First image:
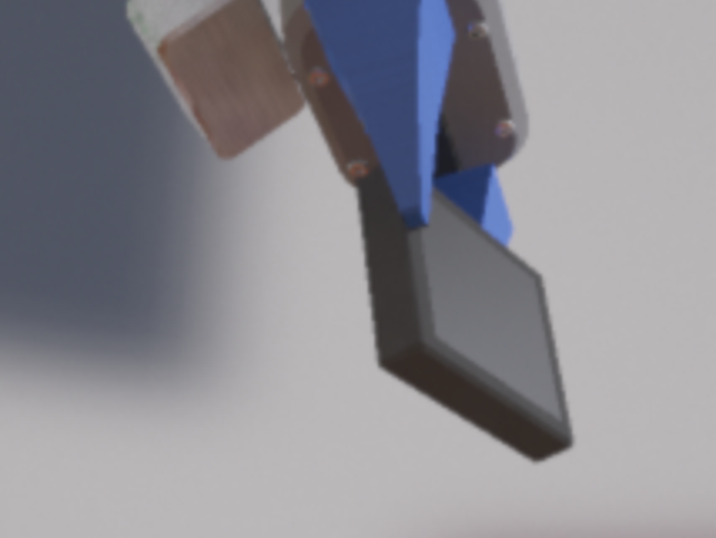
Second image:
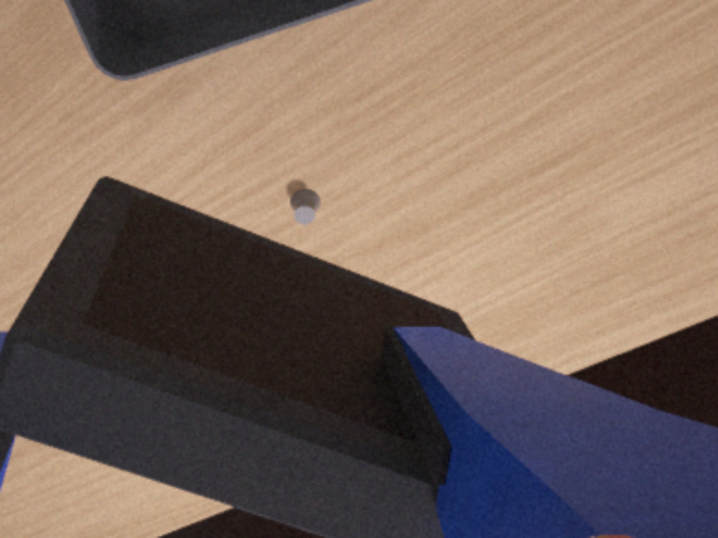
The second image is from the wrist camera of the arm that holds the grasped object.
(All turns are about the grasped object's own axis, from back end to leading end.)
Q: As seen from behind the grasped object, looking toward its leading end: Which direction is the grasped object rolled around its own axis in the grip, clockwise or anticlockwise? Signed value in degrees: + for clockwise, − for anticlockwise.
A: 22
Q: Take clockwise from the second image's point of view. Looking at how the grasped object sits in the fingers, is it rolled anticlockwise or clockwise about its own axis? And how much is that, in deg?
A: Clockwise, 22°
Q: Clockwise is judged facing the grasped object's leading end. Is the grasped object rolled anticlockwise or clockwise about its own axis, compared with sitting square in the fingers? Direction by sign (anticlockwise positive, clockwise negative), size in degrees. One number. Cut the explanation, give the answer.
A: 22
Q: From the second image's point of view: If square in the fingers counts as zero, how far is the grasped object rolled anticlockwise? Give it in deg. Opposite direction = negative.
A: -22
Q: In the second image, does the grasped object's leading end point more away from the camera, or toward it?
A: Away
